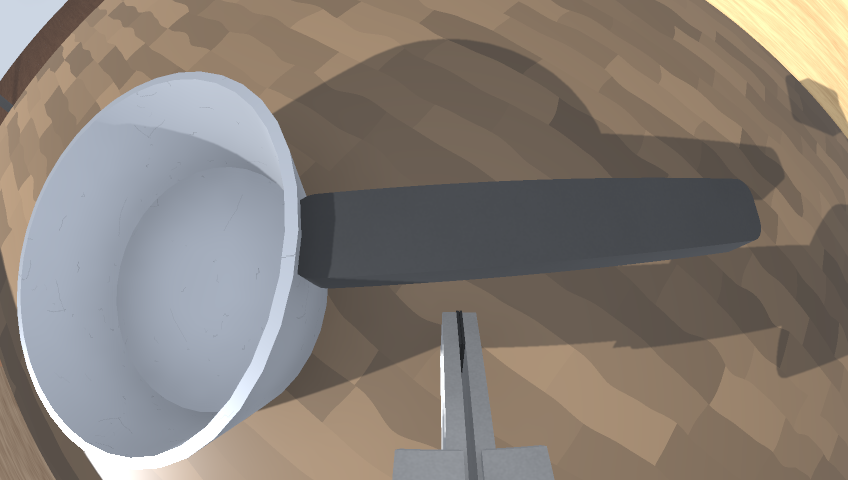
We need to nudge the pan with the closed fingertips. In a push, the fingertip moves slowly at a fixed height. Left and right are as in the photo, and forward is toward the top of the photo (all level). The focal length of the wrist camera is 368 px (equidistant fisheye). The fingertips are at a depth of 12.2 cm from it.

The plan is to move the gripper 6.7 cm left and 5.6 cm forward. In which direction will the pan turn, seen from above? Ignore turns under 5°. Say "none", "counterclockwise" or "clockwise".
counterclockwise

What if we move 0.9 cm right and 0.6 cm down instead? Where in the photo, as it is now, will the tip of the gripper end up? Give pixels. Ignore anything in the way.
[481, 335]

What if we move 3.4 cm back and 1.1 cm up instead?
[460, 440]

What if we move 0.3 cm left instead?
[449, 334]
